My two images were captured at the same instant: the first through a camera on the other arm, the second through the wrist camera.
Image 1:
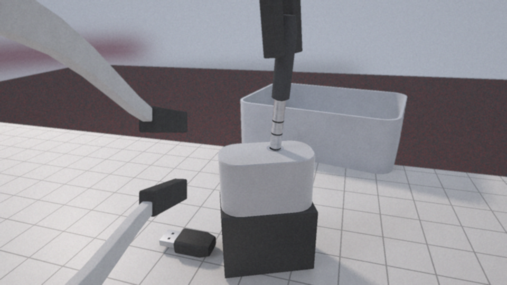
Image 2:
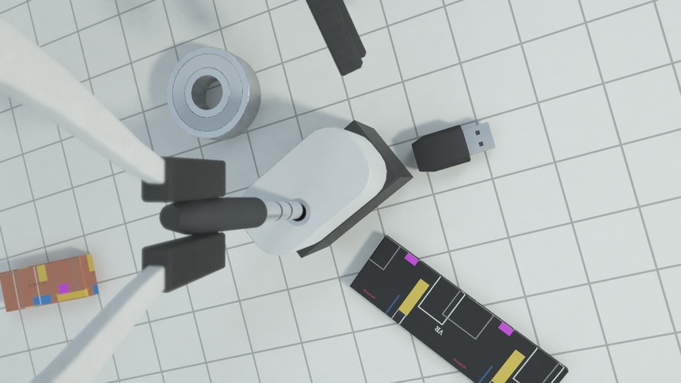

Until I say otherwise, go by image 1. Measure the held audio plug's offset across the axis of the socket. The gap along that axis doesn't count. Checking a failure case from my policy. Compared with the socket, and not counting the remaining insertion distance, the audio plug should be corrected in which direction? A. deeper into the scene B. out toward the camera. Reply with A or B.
A
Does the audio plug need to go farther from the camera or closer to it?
Farther from the camera, by 1 mm.
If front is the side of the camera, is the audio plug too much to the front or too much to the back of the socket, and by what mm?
Too much to the front, 1 mm.
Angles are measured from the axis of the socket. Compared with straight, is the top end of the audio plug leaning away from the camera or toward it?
Toward
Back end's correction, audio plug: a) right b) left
b
